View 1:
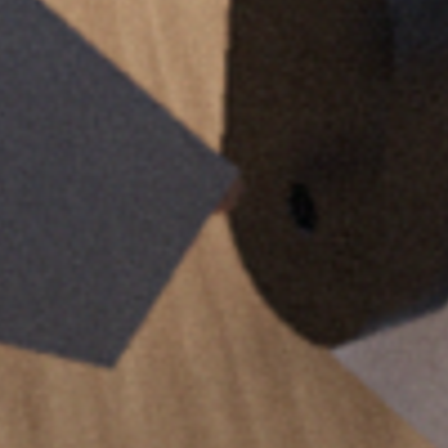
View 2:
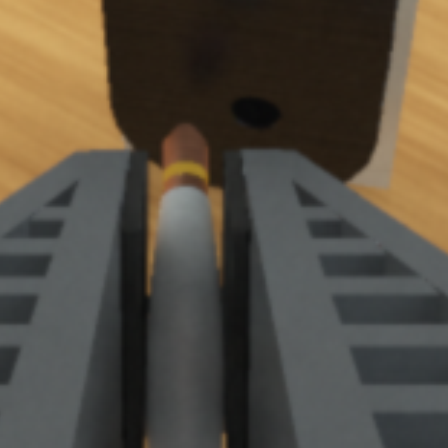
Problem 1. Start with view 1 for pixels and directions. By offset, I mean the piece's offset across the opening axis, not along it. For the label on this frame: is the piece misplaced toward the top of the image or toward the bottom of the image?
Top

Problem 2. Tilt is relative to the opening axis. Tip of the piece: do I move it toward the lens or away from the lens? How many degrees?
Toward the lens, 15°

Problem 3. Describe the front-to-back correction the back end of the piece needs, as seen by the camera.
Leaning away from the camera

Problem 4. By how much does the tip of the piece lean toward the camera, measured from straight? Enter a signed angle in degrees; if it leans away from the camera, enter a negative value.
-15°

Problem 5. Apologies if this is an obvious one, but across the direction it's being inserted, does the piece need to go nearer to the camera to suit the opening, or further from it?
nearer
